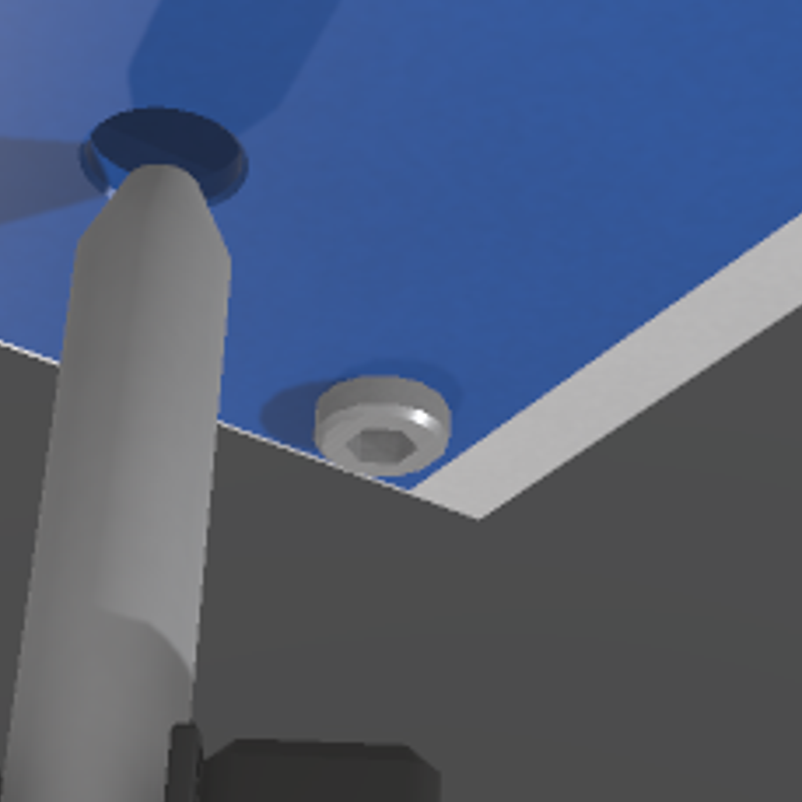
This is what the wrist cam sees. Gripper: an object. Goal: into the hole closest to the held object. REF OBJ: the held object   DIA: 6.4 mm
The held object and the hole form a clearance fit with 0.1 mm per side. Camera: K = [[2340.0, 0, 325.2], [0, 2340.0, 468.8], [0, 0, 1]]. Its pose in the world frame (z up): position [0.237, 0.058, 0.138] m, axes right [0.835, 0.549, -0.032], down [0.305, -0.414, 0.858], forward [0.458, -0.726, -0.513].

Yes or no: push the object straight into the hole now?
Yes. It's lined up and straight, so slide it straight in.
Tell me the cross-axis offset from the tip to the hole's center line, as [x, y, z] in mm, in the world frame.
[0.0, 0.0, 0.0]
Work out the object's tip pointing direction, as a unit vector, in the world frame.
[0.03, -0.02, -1.00]
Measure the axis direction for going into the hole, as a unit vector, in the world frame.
[0.00, 0.00, -1.00]
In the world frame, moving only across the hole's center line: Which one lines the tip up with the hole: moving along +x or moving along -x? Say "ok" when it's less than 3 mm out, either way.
ok
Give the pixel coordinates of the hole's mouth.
(163, 162)
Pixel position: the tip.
(161, 188)
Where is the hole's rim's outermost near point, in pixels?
(168, 112)
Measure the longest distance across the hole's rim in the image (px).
157
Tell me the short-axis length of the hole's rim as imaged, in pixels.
97
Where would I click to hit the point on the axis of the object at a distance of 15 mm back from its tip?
(127, 490)
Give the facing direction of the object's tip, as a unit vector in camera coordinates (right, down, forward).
[0.05, -0.84, 0.54]
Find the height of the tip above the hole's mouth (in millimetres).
1.4
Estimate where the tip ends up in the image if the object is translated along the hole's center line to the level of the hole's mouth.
(164, 162)
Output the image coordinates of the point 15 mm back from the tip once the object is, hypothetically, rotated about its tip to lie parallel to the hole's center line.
(135, 497)
